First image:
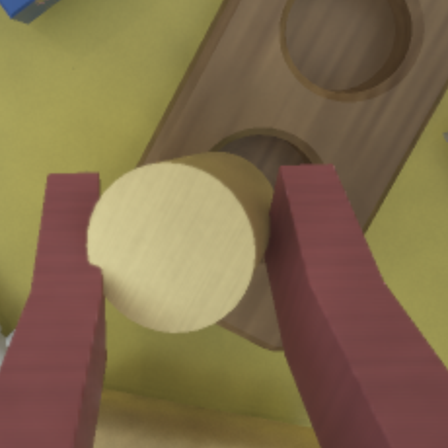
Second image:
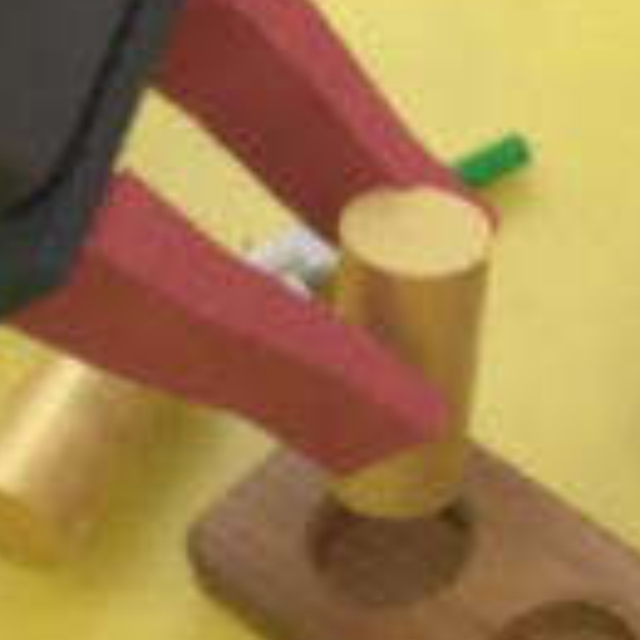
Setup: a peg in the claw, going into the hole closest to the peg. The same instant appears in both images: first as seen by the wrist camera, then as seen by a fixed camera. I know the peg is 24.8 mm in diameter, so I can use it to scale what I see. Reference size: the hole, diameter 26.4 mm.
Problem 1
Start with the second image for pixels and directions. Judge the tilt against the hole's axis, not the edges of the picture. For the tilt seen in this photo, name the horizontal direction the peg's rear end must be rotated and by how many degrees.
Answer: Left, 12°
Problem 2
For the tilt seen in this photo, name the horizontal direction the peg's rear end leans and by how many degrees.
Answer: Right, 12°
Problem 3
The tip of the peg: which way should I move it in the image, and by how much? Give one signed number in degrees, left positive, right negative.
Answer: -12°
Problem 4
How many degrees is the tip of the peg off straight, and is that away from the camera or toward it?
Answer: 13°, toward the camera
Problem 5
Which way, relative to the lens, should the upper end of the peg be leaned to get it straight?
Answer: Toward the lens
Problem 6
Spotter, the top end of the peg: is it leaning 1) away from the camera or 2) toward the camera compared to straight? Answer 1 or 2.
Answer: 1
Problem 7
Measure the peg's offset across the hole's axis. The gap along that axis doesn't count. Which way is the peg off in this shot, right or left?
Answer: It's off to the right.
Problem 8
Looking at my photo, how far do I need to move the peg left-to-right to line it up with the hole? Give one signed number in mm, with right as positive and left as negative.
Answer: -2.4 mm
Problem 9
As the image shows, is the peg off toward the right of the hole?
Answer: Yes
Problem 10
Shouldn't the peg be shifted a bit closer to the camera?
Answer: Yes
